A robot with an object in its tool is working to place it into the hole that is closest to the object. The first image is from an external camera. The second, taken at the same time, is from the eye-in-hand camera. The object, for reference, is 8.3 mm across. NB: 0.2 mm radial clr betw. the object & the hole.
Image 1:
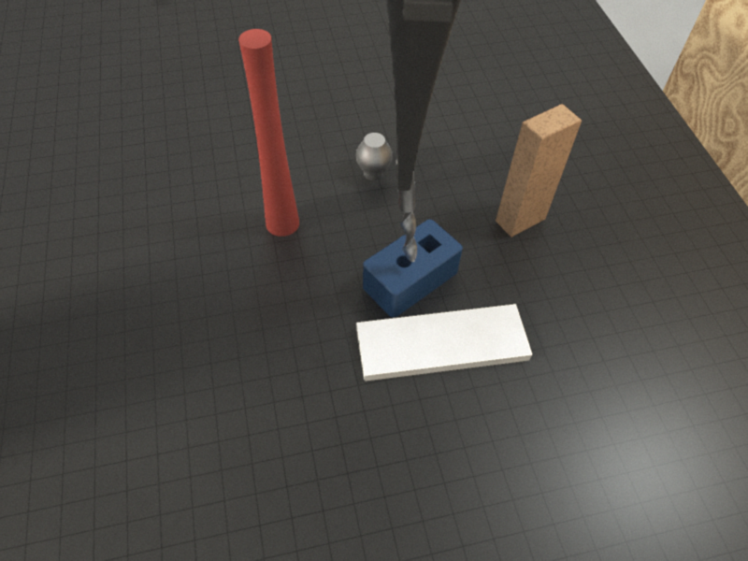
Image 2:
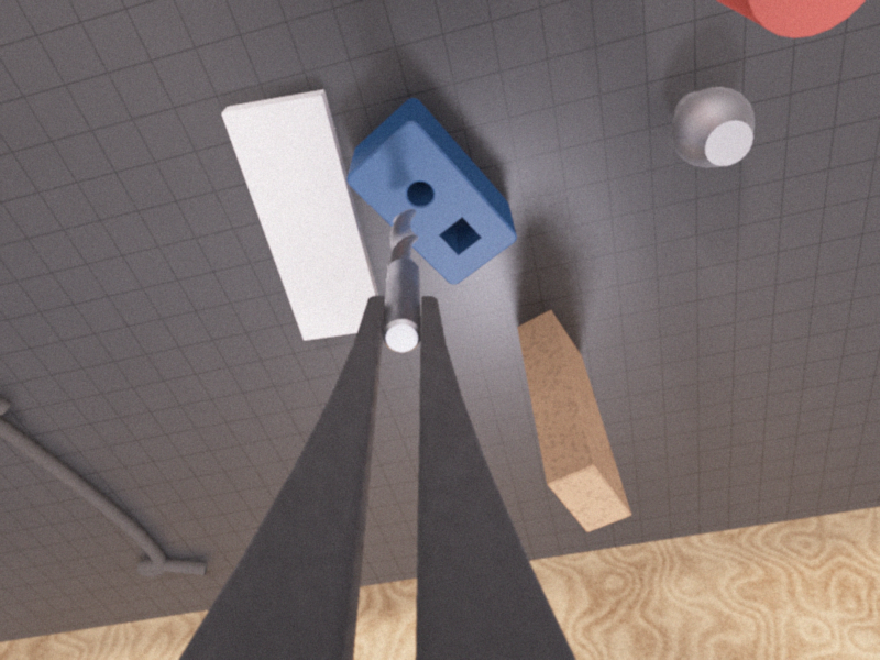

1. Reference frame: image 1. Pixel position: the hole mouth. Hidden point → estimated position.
[403, 261]
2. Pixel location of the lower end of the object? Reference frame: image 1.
[410, 256]
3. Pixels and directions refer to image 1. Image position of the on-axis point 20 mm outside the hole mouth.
[406, 239]
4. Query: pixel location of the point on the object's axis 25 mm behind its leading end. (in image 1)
[408, 227]
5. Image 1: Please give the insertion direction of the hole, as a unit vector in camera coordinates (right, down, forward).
[-0.02, 0.57, 0.82]
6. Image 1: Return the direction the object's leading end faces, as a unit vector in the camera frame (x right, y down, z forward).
[0.08, 0.59, 0.80]
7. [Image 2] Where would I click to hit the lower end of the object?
[404, 216]
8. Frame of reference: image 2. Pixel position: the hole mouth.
[420, 194]
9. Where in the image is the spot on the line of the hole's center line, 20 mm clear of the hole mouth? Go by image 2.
[419, 222]
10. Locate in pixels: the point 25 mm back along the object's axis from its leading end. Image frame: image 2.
[404, 248]
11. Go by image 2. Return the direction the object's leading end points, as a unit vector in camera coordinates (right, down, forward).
[-0.03, -0.50, 0.86]
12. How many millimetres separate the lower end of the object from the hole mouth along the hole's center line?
10.5 mm
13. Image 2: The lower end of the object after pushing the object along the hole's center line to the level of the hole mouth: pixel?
[405, 202]
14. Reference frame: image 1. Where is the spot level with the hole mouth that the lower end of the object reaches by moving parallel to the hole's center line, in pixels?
[408, 267]
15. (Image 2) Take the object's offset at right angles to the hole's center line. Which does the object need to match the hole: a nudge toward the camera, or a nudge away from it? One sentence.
It needs a nudge toward the camera.
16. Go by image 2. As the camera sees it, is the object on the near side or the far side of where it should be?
the far side
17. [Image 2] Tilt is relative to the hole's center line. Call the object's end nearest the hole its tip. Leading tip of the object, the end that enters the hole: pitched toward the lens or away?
Away
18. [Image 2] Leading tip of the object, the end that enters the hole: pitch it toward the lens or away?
Toward the lens
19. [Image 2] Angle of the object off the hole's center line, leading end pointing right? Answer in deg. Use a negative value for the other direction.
-1
